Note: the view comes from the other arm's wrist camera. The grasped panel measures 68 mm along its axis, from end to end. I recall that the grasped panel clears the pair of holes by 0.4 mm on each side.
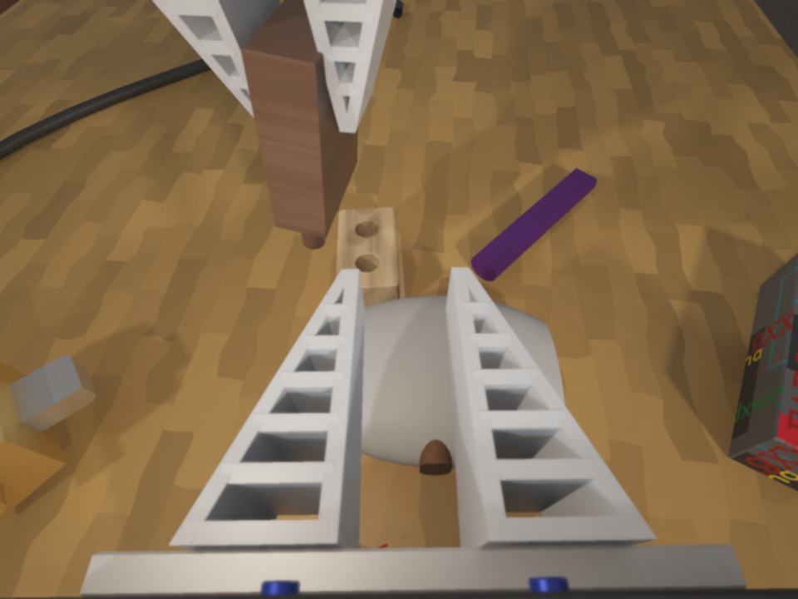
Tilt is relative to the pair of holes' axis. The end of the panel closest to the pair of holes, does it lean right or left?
It leans left.
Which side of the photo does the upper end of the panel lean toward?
The right.
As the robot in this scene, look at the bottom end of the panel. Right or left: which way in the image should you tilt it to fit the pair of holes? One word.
right
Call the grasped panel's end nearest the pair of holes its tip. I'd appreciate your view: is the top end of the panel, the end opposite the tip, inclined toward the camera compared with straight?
Yes
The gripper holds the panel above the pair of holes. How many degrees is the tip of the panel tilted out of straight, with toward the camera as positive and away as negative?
-2°
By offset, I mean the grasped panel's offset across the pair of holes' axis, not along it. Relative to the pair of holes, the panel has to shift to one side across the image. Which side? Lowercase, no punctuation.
right
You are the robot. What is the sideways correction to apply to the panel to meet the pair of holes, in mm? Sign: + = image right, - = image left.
+15.0 mm
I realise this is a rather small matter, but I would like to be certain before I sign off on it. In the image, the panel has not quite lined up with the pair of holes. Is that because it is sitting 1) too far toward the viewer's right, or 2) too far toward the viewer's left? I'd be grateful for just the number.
2
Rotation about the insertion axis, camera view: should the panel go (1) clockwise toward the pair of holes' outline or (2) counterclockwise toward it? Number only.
2
